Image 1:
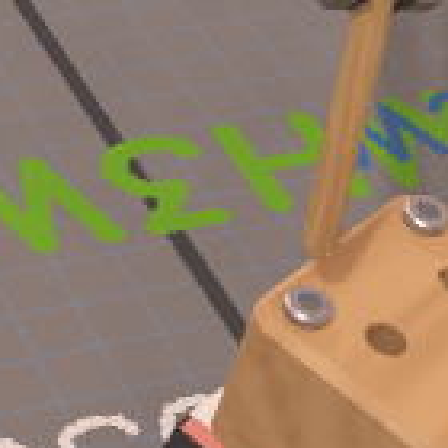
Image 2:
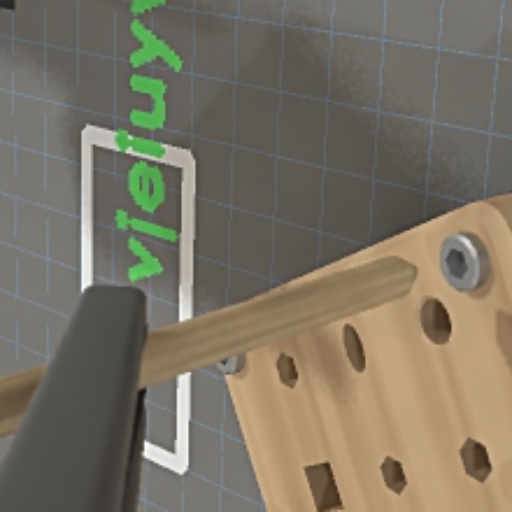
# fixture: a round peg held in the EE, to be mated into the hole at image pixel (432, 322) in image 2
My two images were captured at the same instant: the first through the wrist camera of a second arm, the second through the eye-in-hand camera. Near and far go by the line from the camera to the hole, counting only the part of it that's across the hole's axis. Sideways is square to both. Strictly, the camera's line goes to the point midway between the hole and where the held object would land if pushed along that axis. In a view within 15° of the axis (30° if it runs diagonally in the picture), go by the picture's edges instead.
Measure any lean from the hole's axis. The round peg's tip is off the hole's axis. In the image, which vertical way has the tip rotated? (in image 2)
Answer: Up

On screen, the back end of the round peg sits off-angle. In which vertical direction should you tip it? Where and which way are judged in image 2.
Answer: Up

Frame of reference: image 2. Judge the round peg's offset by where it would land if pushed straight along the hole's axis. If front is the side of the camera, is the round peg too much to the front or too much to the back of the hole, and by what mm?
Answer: Too much to the front, 10 mm.

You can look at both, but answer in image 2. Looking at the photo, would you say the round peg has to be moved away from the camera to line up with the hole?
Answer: Yes

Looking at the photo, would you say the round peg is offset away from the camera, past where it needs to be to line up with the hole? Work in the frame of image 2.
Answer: No

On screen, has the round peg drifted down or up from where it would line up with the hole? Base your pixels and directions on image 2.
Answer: Up

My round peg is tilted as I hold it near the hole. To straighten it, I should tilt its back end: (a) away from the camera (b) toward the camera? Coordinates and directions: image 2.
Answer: a

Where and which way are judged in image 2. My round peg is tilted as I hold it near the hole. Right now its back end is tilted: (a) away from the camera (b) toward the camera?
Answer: b

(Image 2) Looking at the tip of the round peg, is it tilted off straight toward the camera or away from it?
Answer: Away
